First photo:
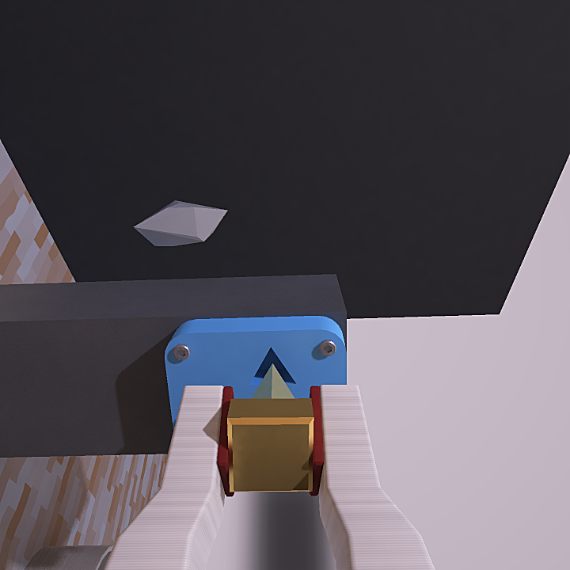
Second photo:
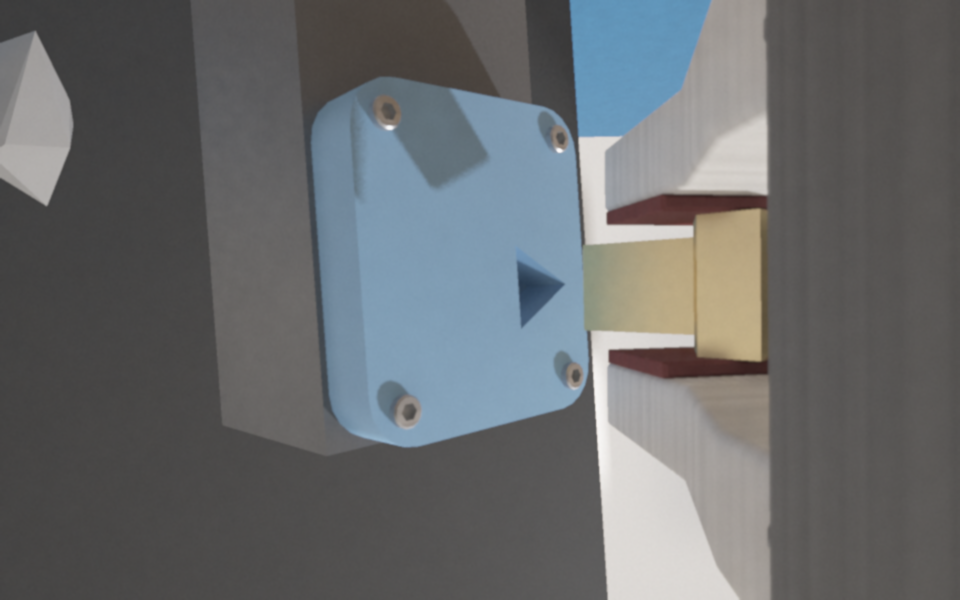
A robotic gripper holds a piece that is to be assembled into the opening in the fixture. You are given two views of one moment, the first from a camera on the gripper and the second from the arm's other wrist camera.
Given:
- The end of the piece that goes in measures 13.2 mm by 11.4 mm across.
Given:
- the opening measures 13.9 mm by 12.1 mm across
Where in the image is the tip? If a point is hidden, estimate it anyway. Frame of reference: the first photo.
(272, 388)
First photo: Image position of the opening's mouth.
(272, 372)
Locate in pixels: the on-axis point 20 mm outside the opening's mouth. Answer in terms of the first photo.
(268, 409)
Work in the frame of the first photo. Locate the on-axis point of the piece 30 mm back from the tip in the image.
(270, 456)
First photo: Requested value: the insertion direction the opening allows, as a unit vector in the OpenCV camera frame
[0.02, -0.29, 0.96]
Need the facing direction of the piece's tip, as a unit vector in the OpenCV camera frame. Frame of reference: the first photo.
[-0.02, -0.25, 0.97]
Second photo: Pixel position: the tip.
(595, 287)
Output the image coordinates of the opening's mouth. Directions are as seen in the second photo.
(534, 286)
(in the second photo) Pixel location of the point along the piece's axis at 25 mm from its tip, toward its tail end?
(752, 285)
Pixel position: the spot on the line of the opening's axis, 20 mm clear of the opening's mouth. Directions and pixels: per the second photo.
(633, 280)
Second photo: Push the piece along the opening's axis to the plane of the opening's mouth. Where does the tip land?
(540, 290)
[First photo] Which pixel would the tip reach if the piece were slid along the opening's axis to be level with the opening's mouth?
(274, 368)
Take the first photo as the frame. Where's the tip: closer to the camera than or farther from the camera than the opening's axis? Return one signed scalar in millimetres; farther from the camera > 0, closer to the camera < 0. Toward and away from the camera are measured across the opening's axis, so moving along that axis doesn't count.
-1
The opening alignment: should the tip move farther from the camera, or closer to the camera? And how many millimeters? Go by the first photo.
farther, 1 mm
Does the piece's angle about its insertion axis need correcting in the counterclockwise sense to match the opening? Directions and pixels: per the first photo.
Yes.
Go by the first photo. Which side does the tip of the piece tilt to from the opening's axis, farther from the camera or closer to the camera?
farther
